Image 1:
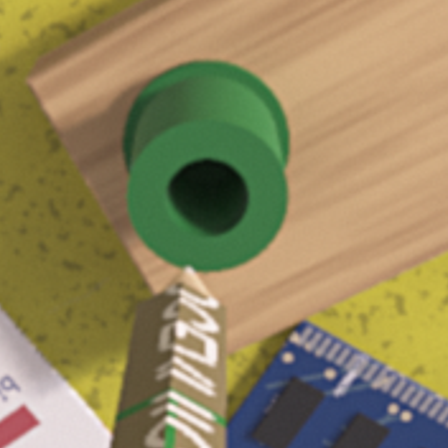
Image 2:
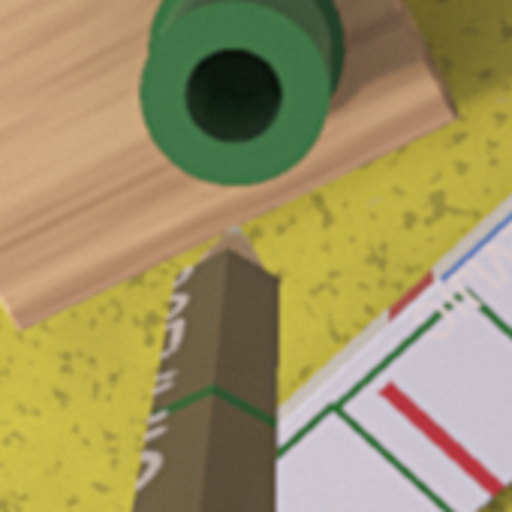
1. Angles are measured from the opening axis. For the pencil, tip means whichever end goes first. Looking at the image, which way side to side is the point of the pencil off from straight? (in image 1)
Right
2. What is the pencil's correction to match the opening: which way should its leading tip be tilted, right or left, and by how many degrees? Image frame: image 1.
Left, 2 degrees
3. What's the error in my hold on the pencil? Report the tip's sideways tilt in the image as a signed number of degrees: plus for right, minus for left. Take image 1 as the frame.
2°
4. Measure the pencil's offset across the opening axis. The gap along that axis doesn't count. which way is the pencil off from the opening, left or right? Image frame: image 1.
left
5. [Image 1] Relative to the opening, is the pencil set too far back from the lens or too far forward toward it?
Too far forward toward the lens, 4 mm.
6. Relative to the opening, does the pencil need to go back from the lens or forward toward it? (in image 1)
Back from the lens, 4 mm.
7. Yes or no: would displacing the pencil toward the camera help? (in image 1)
No
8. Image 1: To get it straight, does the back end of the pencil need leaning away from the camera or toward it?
Away from the camera
